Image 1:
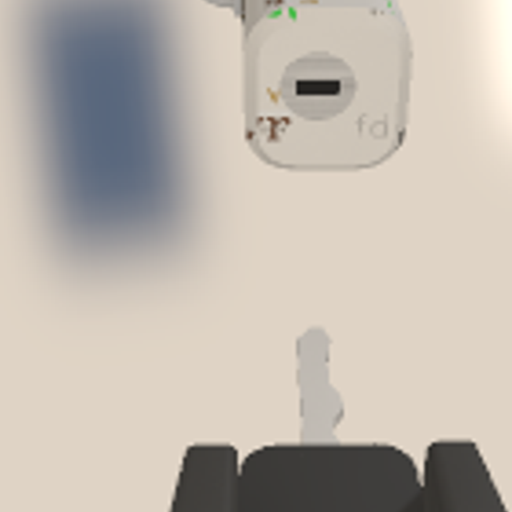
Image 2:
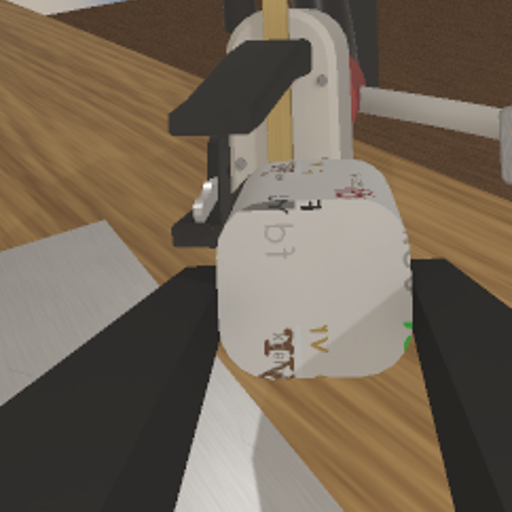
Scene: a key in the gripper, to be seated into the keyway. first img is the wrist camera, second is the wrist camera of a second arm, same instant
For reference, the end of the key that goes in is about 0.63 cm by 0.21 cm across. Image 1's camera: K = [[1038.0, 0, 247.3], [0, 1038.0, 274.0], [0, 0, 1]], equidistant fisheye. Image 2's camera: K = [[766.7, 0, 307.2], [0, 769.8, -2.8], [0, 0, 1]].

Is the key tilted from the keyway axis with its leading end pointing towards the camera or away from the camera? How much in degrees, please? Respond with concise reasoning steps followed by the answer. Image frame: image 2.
Leading end at (197, 211)
30 mm back along its center line: (216, 183)
If it were straight, that would be at (216, 183)
The difference has a component of 0.0 px away from the camera
At about 3.71 px/mm, that's 0.0 / 3.71 = 0.0 mm
Its rear end leans asin(0.0 / 30) = 0° that way
Final answer: 0°

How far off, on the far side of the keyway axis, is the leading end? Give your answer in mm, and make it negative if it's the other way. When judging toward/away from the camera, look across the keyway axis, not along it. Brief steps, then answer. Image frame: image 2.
Image 2: leading end at (197, 211), keyway at (327, 234)
Image 1: leading end at (315, 331), keyway at (318, 87)
Let g be the gap along the axis, d the offset away from image 2's camera, and s the offset to the right in image 2
s ≈ -27.9 mm
In image 2 it looks 5.2 mm out along the axis: 0.28 g - 0.91 d - 0.31 s = 5.2
In image 1 it looks 37.7 mm out along the axis: 0.46 g + 0.18 d - 0.87 s = 37.7
Solving: g = 24.7 mm, d = 11.4 mm
Final answer: 11.4

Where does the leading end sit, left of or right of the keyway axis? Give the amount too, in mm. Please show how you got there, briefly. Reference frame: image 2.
Leading end at (197, 211), keyway at (327, 234)
Gap along the axis ≈ 24.8 mm
Pushed straight in, it lands at (177, 243)
Its miss has a component of 140.1 px left
Scale that way ≈ 5.01 px/mm
Offset = 140.1 / 5.01 = 28.0 mm
Final answer: 28.0 mm left

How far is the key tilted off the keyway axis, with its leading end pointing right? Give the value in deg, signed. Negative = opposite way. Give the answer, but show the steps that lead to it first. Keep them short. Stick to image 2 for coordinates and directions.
Leading end at (197, 211)
30 mm back along its center line: (216, 183)
If it were straight, that would be at (216, 183)
The difference has a component of 0.0 px right
At about 3.68 px/mm, that's 0.0 / 3.68 = 0.0 mm
Its rear end leans asin(0.0 / 30) = 0° that way
Final answer: 0
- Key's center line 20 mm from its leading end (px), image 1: (323, 422)
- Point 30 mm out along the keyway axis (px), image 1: (332, 188)
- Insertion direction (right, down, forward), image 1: [-0.01, -0.61, 0.79]
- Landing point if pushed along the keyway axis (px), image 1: (307, 239)
